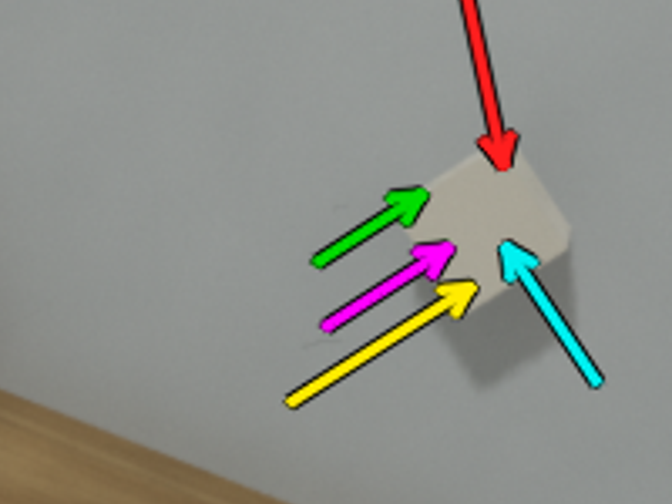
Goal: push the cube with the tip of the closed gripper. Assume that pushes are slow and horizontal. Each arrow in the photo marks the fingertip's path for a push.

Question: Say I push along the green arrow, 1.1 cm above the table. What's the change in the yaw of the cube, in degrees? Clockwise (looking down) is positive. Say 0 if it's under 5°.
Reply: 32
